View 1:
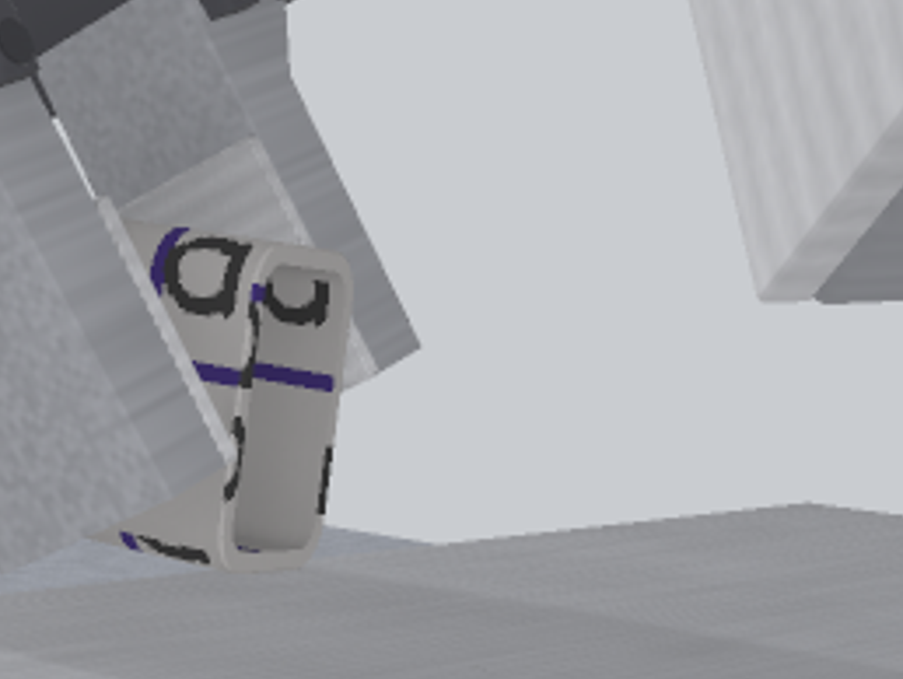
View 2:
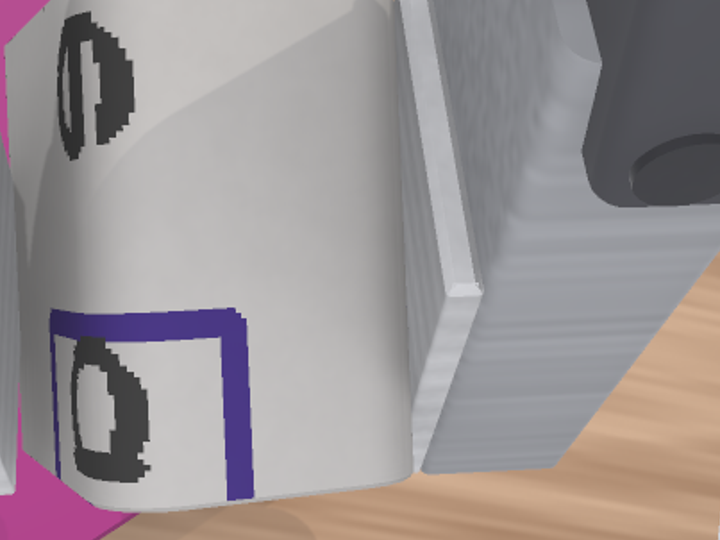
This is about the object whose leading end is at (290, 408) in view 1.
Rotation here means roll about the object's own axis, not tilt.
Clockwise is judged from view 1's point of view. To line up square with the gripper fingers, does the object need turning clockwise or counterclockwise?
Counterclockwise
